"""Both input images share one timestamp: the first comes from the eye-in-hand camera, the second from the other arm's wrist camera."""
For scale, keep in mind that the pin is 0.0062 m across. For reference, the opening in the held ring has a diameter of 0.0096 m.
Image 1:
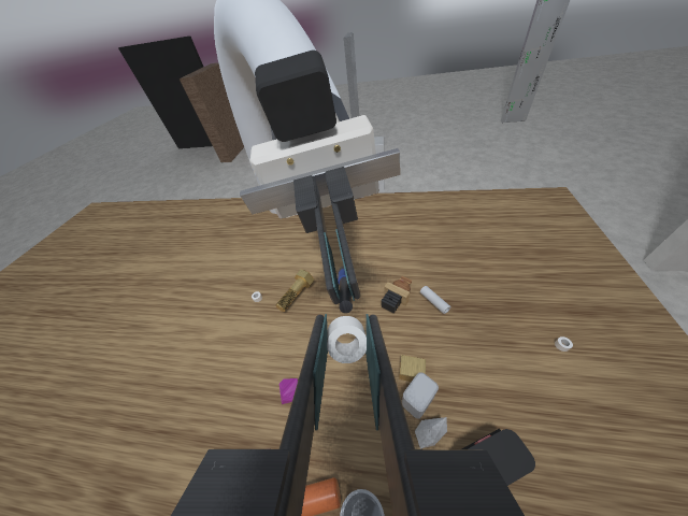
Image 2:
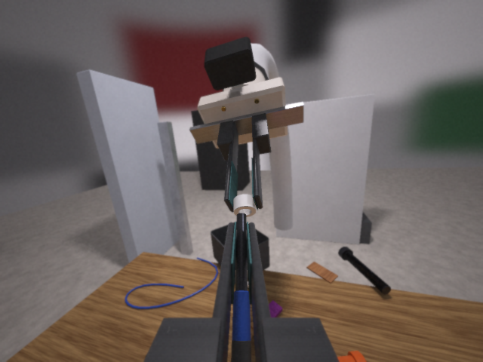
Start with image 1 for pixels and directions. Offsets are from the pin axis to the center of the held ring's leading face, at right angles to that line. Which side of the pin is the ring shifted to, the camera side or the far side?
The far side, 9.3 mm.

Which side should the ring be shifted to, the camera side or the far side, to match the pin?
The camera side, 9.3 mm.

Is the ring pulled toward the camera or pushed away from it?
pushed
